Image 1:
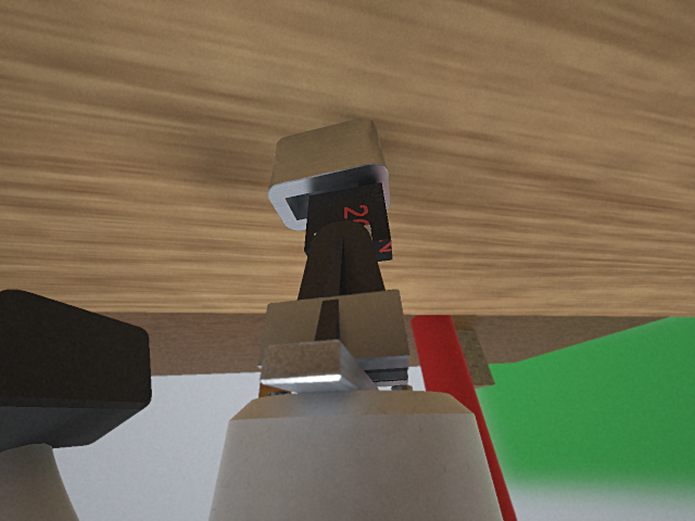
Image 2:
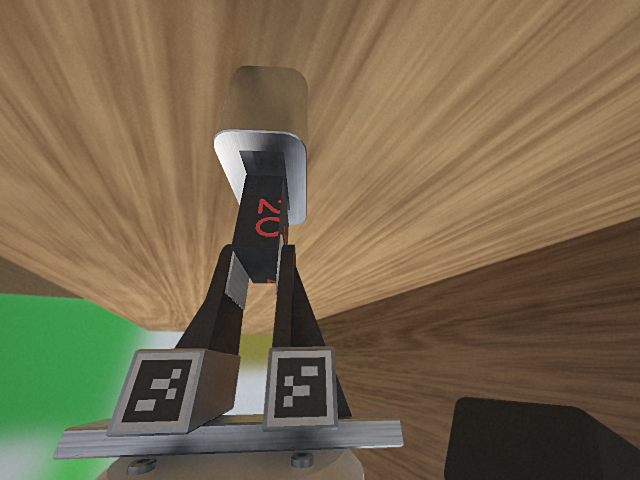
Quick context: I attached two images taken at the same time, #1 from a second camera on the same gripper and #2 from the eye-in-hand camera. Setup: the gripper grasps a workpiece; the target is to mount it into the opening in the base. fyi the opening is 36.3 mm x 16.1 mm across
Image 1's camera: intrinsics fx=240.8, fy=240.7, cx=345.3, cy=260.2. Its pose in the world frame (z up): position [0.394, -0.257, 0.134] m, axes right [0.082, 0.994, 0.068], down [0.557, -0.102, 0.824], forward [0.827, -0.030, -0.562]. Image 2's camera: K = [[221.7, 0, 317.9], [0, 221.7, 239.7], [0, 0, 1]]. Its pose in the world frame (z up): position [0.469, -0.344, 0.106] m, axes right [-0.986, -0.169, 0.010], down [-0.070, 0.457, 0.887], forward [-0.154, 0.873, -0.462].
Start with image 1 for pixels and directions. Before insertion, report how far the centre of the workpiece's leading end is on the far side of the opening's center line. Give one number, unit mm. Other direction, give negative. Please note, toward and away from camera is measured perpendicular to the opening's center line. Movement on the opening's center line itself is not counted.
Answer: -1.3
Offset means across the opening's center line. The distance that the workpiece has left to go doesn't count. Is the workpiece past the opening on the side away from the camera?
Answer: No
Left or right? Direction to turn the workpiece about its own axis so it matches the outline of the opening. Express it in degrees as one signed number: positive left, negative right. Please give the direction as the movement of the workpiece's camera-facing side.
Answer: 0
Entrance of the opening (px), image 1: x=325, y=202
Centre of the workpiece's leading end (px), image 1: x=347, y=200
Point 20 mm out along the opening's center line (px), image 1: x=325, y=232
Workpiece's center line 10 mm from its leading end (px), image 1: x=348, y=215
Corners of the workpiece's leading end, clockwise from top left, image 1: x=309, y=195, x=381, y=182, x=384, y=205, x=318, y=216
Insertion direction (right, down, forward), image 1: [-0.07, -0.82, 0.56]
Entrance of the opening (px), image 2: x=268, y=185
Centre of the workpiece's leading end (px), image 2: x=270, y=203
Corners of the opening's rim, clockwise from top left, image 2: x=238, y=150, x=283, y=151, x=290, y=210, x=258, y=209
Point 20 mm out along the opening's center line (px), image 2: x=264, y=224
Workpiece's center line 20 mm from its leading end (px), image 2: x=266, y=239
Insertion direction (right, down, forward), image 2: [-0.01, -0.89, 0.46]
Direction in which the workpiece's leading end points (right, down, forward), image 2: [-0.02, -0.87, 0.50]
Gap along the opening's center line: 1.0 mm
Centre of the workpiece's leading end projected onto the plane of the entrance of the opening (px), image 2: x=270, y=201
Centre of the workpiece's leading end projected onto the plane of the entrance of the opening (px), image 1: x=347, y=199
